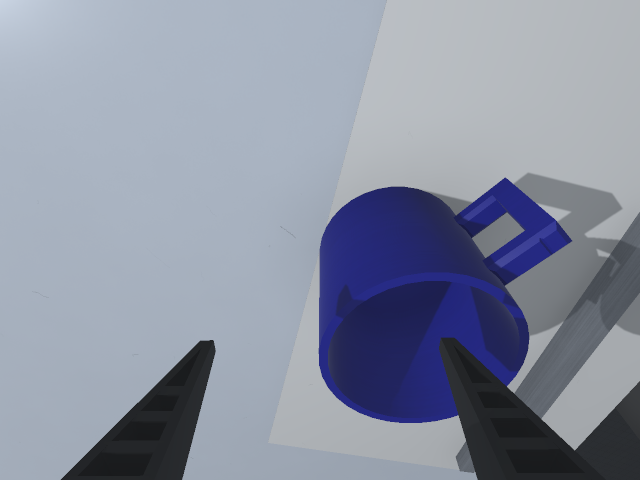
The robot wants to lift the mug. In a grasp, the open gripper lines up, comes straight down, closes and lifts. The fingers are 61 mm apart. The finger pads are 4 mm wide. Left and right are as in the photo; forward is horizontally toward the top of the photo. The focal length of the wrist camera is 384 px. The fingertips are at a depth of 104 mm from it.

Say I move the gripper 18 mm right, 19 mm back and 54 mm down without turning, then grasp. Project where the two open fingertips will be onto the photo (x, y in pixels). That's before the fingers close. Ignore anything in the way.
[295, 284] and [442, 282]

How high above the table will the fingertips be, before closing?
52 mm

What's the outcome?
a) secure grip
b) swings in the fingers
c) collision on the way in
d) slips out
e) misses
a

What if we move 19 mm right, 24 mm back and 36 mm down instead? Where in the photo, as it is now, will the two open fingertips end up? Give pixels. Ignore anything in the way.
[294, 322] and [454, 320]
